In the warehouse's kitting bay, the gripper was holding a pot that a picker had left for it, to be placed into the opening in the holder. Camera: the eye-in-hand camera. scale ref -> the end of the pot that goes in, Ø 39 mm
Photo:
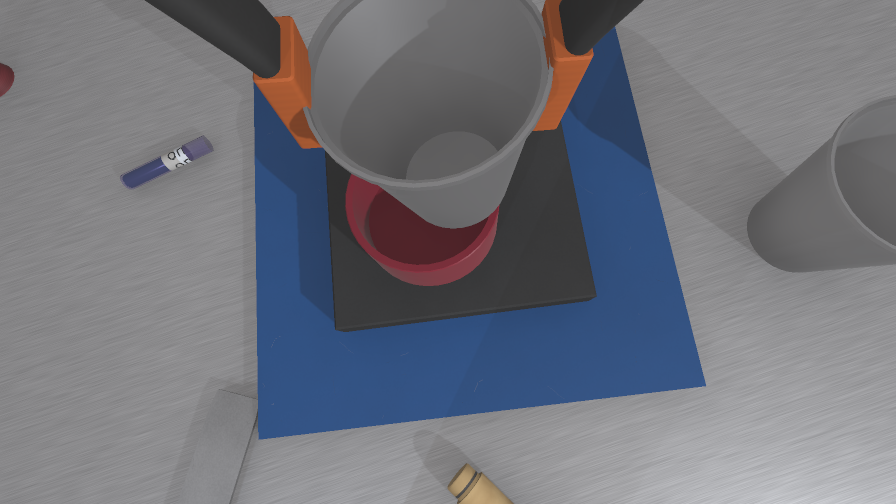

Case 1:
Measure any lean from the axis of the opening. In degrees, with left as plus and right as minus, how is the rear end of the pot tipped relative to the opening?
+4°
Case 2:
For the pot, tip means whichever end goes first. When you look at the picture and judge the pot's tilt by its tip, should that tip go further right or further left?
The tip should go further left.
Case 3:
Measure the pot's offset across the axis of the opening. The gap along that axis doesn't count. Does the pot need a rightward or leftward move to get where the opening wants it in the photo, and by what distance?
Leftward, 14 mm
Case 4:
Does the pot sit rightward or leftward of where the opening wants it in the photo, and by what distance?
Rightward, 14 mm
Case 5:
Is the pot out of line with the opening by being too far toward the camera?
No
